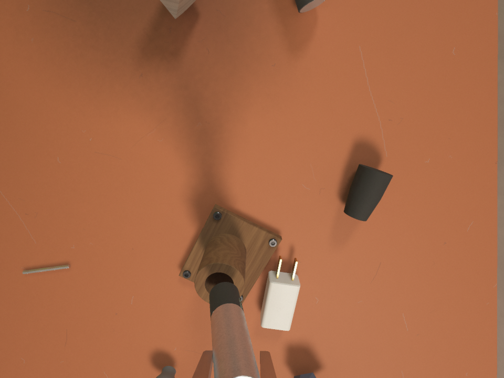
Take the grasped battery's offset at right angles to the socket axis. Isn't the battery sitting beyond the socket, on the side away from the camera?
No
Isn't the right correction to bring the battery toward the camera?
No
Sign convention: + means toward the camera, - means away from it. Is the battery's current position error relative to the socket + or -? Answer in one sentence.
The error is +.
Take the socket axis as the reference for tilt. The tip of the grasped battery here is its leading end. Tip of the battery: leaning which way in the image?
Left
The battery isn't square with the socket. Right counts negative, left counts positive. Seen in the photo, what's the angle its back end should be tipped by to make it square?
11°
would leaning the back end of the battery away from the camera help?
yes
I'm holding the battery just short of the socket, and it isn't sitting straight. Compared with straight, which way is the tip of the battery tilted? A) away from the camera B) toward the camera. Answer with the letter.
A
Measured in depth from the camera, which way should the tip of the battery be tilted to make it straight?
Toward the camera
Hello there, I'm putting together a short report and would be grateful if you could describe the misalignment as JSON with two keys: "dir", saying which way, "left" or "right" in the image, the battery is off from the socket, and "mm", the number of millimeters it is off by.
{"dir": "right", "mm": 4.1}
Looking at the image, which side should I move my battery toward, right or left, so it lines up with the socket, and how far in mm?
Left, 4.1 mm
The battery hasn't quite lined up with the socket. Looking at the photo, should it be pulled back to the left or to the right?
It should be pulled back to the left.
